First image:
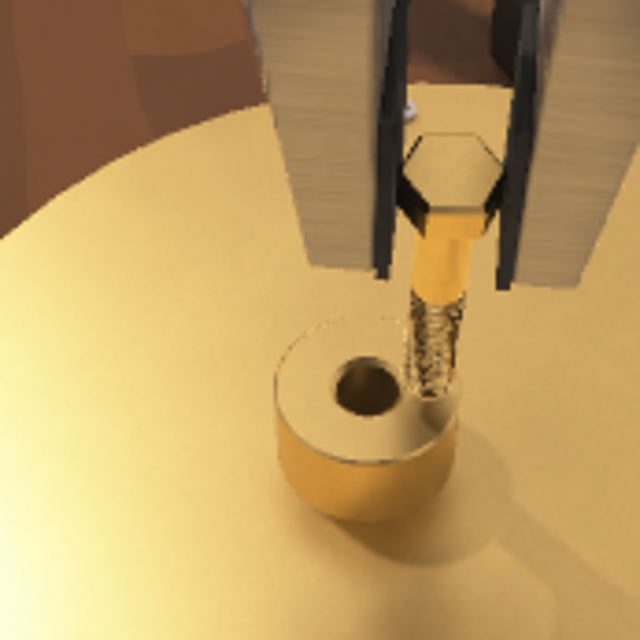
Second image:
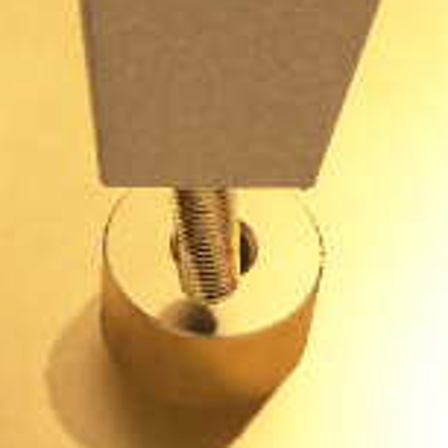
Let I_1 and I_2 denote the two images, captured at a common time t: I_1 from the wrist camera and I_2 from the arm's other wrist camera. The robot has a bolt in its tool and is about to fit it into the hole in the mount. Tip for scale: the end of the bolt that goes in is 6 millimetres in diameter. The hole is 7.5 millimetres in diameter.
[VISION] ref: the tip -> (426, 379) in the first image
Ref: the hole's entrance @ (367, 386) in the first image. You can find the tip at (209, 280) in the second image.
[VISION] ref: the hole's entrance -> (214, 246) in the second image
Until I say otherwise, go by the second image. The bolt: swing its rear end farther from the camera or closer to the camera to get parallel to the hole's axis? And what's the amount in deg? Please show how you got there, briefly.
Tip at (209, 280)
10 mm back along its center line: (205, 218)
If it were straight, that would be at (217, 215)
The difference has a component of 3.3 px closer to the camera
At about 8.62 px/mm, that's 3.3 / 8.62 = 0.4 mm
Its rear end leans asin(0.4 / 10) = 2° that way, so its tip points farther from the camera
Answer: 2° farther
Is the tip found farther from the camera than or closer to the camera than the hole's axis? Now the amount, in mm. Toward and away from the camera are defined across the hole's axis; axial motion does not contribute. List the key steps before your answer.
The second image: tip at (209, 280), hole at (214, 246)
The first image: tip at (426, 379), hole at (367, 386)
Let g be the gap along the axis, d the offset away from the second image's camera, and s the offset to the right in the second image
s ≈ -0.1 mm
In the second image it looks -3.3 mm out along the axis: 0.61 g + 0.79 d = -3.3
In the first image it looks 6.8 mm across the axis (right is positive): -0.98 d + 0.21 s = 6.8
Solving: g = 3.6 mm, d = -7.0 mm
Answer: 7.0 mm closer
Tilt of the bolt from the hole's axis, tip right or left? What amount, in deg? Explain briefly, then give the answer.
Tip at (209, 280)
10 mm back along its center line: (205, 218)
If it were straight, that would be at (217, 215)
The difference has a component of 11.6 px left
At about 10.96 px/mm, that's 11.6 / 10.96 = 1.1 mm
Its rear end leans asin(1.1 / 10) = 6° that way, so its tip points right
Answer: 6° right
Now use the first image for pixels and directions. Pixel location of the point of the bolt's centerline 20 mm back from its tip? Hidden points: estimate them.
(439, 281)
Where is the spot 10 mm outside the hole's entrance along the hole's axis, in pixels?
(369, 333)
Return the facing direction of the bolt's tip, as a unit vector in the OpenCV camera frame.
[-0.08, 0.44, 0.90]
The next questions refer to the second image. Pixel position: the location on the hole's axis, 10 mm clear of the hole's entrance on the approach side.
(222, 182)
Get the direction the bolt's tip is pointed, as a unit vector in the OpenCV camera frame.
[0.04, 0.50, 0.86]
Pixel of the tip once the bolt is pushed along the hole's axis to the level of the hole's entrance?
(206, 302)
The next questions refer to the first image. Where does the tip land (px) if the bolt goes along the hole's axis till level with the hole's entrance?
(425, 398)
